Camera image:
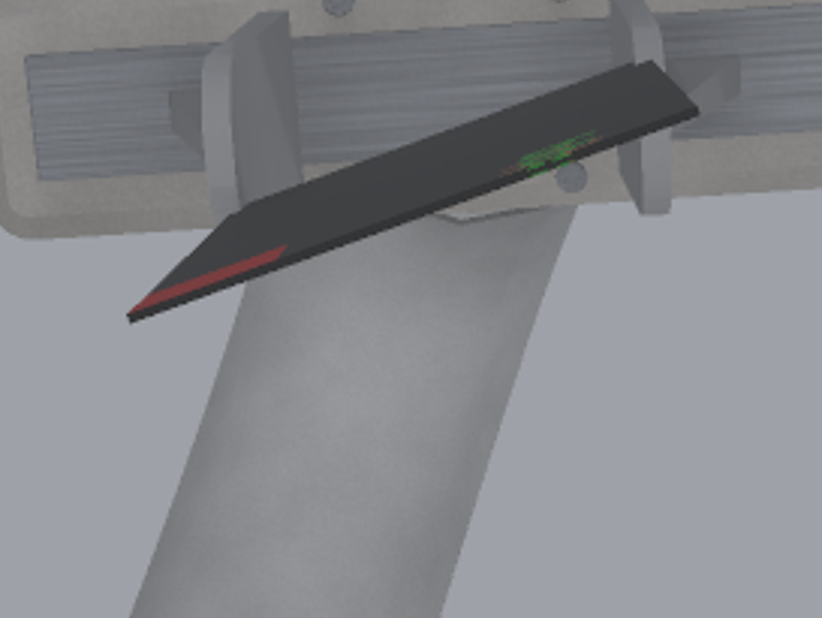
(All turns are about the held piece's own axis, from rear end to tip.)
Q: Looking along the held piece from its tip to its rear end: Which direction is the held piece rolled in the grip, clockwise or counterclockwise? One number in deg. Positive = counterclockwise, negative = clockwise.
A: 16
